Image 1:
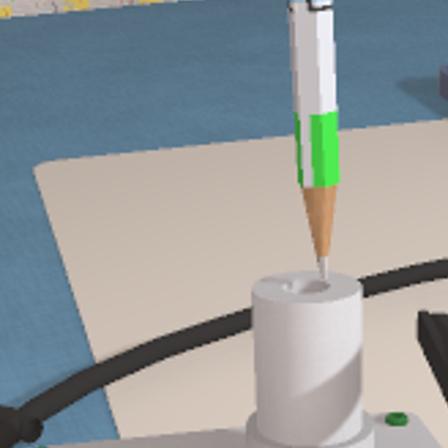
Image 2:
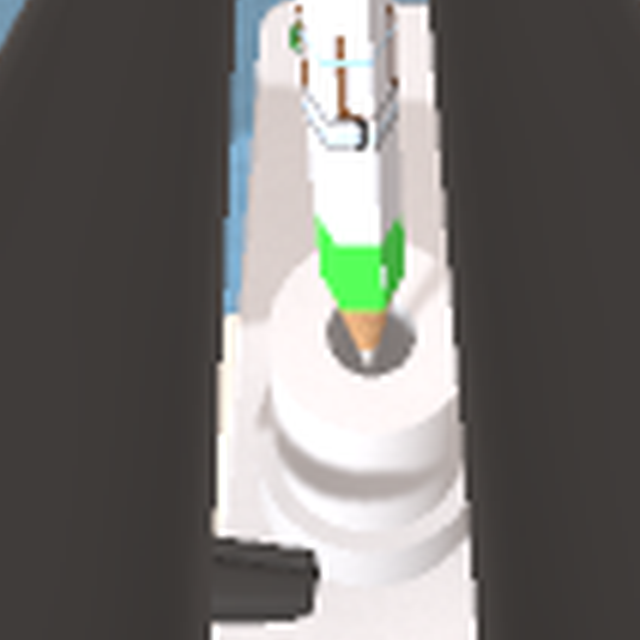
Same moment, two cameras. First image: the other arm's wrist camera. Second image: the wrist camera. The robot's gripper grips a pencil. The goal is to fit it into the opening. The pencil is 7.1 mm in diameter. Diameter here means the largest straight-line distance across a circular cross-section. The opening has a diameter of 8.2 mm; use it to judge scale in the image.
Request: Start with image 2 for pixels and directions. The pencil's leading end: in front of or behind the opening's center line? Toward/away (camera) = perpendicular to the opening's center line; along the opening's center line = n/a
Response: in front
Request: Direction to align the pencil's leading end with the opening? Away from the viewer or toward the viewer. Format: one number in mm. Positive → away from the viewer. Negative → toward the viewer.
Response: 3
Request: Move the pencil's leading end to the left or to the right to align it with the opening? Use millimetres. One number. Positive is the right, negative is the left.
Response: 0
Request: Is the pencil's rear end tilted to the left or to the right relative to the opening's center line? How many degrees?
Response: 2 degrees left
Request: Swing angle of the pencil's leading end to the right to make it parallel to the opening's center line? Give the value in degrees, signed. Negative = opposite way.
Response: -2
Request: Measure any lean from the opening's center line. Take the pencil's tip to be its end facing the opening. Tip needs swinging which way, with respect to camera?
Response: Away from the camera.
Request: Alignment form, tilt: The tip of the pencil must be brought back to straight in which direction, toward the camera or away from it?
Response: The tip must be brought back 2° away from the camera.
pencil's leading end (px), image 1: x=323, y=278
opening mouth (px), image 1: x=306, y=286
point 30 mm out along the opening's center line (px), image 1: x=302, y=109
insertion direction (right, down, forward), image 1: [0.05, 0.95, 0.30]
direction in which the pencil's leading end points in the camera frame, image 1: [0.08, 0.94, 0.34]
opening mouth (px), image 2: x=371, y=333
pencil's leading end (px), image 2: x=368, y=360
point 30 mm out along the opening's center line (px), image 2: x=372, y=188
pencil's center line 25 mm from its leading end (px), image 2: x=360, y=231
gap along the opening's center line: 1 mm
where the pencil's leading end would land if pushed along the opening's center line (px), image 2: x=368, y=365
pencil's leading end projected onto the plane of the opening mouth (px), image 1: x=323, y=285
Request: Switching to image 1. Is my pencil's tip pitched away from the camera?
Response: Yes.
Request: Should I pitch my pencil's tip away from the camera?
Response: No.
